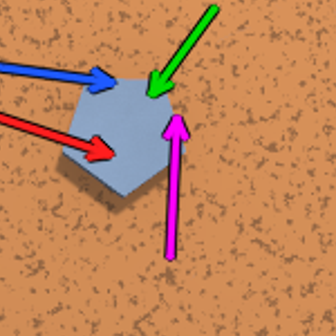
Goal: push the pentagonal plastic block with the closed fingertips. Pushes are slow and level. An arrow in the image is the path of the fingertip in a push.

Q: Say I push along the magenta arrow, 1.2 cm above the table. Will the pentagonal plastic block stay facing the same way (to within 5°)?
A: No.
